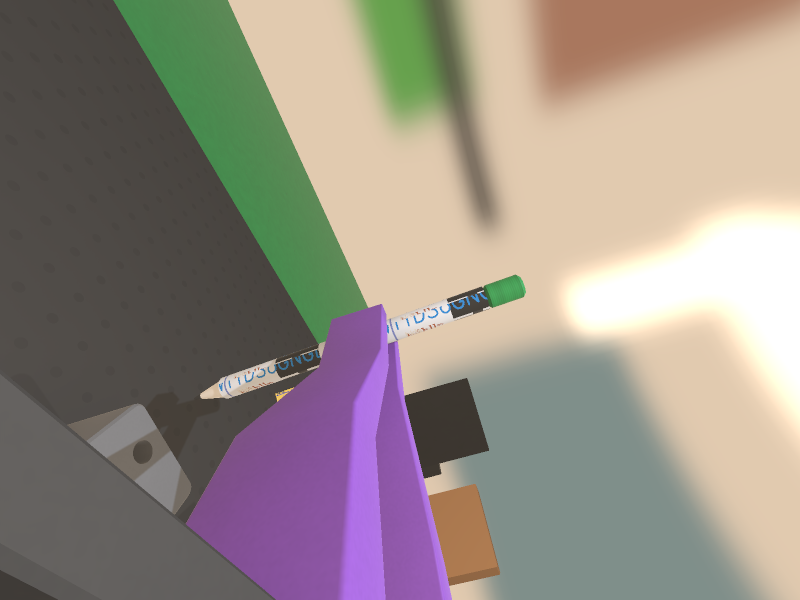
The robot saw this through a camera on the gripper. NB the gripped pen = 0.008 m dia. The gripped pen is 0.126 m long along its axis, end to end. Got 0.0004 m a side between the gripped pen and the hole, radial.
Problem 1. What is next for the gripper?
Shift the gripped pen 13.6 mm toward the bottom of the picture and 2.4 mm further from the camera. Then push it straight in.

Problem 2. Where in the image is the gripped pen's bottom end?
(194, 398)

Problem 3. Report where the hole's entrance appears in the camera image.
(143, 451)

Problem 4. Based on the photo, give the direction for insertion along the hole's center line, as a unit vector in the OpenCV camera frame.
[-0.95, 0.30, 0.10]

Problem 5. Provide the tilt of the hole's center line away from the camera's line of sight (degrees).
45.4°

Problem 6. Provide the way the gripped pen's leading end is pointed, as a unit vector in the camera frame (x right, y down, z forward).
[-0.93, 0.33, 0.13]

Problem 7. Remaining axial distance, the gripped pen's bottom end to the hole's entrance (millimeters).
27.2 mm

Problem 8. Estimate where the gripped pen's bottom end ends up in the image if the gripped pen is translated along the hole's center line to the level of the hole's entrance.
(131, 417)
